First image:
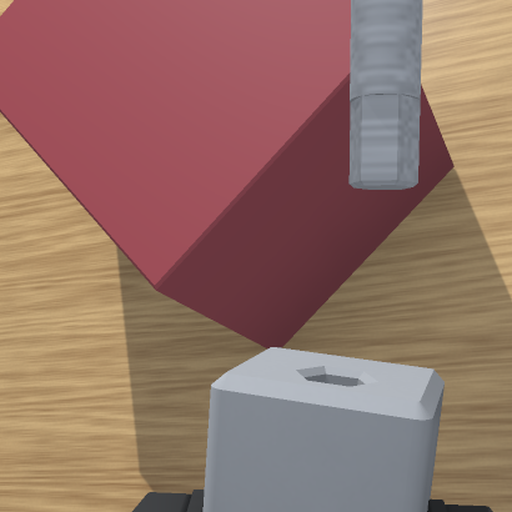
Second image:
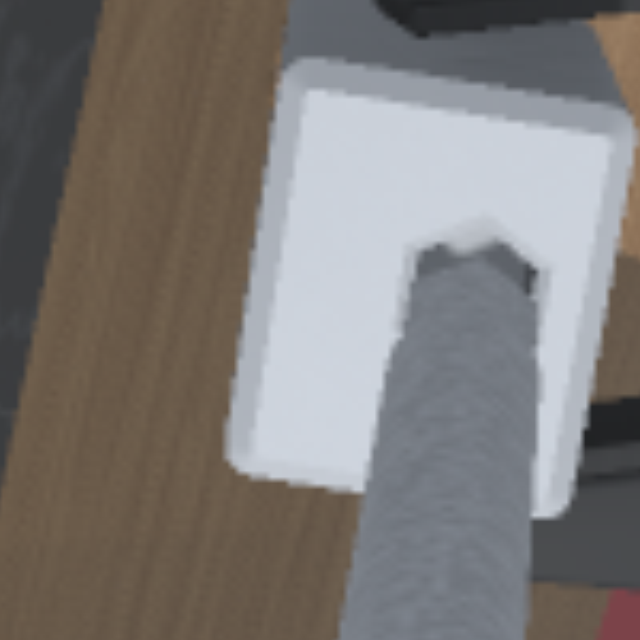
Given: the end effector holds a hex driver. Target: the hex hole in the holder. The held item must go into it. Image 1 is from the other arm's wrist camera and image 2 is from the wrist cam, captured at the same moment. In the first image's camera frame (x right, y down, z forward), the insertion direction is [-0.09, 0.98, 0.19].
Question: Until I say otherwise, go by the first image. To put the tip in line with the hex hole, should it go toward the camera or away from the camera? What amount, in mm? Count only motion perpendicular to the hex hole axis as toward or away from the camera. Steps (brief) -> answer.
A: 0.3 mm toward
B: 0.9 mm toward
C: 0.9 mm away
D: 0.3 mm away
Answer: The first image: tip at [383, 187], hex hole at [336, 375]
The second image: tip at [469, 324], hex hole at [473, 296]
Let g be the gap along the axis, d the offset away from the first image's camera, and s the offset to the right in the first image
s ≈ 3.4 mm
In the first image it looks 22.9 mm out along the axis: 0.97 g + 0.23 d = 22.9
In the second image it looks -0.4 mm across the axis (right is positive): -0.99 d + 0.13 s = -0.4
Solving: g = 23.4 mm, d = 0.9 mm
So: B
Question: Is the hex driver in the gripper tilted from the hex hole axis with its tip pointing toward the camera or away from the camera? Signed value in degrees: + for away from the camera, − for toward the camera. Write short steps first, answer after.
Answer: Tip at [383, 187]
10 mm back along its center line: [384, 101]
If it were straight, that would be at [392, 100]
The difference has a component of 0.8 px away from the camera
At about 1.24 px/mm, that's 0.8 / 1.24 = 0.6 mm
Its tail end leans asin(0.6 / 10) = 3° that way, so its tip points toward the camera
So: -3
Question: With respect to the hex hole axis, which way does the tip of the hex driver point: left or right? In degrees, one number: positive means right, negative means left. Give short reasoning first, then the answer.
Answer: Tip at [383, 187]
10 mm back along its center line: [384, 101]
If it were straight, that would be at [392, 100]
The difference has a component of 7.2 px left
At about 8.54 px/mm, that's 7.2 / 8.54 = 0.8 mm
Its tail end leans asin(0.8 / 10) = 5° that way, so its tip points right
So: 5
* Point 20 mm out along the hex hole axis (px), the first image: [352, 213]
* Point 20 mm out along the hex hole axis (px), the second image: [483, 370]
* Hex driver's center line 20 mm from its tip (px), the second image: [455, 442]
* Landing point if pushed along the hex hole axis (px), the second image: [458, 243]
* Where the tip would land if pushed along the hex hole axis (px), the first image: [363, 376]
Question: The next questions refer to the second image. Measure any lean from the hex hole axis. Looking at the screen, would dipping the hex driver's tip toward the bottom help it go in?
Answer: Yes
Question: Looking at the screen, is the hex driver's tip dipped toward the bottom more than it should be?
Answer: No
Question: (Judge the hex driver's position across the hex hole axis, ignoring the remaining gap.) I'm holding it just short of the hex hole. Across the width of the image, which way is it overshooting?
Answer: To the left.
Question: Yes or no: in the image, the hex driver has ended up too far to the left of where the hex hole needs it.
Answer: Yes
